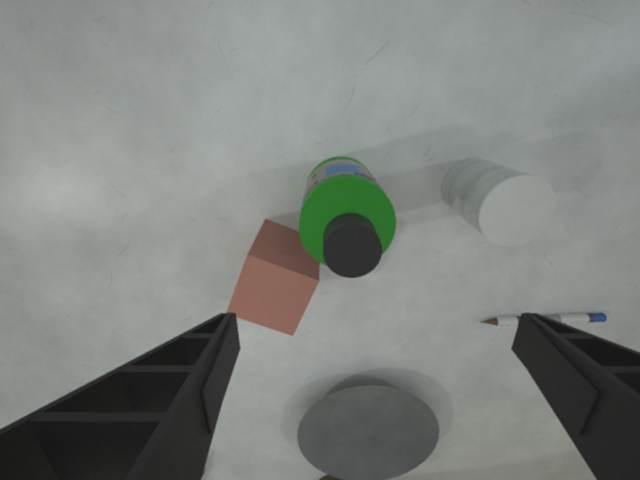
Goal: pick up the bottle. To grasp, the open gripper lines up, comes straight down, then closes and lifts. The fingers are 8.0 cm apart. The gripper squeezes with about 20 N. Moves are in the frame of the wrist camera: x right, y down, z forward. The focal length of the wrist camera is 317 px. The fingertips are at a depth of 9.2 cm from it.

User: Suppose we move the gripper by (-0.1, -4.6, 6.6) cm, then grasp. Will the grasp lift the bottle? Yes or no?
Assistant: No

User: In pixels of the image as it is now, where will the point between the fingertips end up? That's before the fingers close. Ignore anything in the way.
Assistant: (350, 200)

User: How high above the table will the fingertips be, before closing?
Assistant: 9.5 cm
